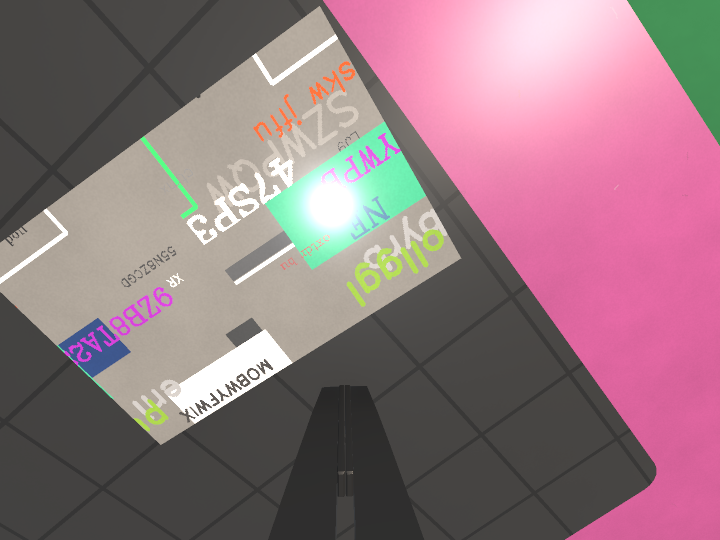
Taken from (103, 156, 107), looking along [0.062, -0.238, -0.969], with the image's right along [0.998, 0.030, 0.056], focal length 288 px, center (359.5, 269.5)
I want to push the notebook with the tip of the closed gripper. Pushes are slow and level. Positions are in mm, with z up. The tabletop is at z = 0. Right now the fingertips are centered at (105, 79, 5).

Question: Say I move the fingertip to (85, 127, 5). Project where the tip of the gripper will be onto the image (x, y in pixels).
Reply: (293, 279)

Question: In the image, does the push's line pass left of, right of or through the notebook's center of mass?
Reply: Right of it

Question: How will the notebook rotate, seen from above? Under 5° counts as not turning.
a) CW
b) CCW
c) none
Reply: b

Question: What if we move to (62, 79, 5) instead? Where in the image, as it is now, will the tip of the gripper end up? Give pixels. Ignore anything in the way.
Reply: (237, 396)

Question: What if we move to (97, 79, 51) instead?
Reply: (316, 517)

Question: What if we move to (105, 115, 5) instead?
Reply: (346, 309)
